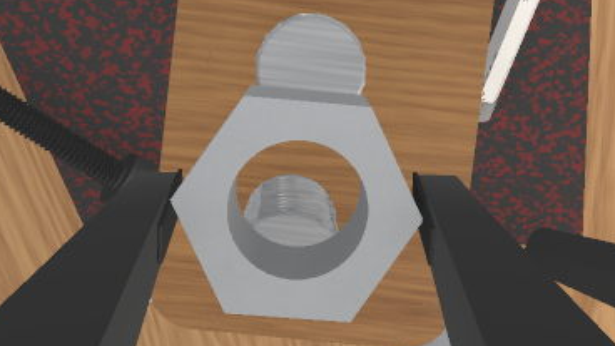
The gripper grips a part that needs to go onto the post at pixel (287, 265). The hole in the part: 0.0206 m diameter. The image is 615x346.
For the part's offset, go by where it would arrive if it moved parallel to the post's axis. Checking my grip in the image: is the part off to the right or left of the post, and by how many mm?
Right, 1.9 mm
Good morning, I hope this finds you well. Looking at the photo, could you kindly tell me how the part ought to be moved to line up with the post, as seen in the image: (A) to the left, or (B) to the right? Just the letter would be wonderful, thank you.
A
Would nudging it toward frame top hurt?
Yes
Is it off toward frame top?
Yes
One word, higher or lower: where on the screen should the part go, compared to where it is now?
lower
